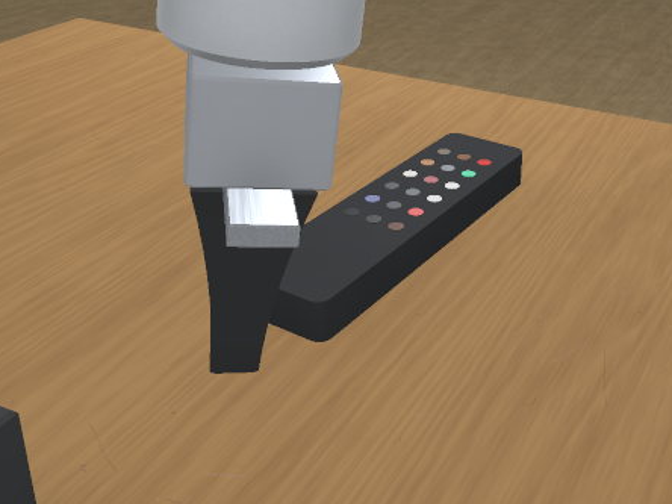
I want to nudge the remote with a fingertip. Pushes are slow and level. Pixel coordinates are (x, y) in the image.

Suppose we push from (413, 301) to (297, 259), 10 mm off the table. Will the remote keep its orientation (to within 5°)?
No.
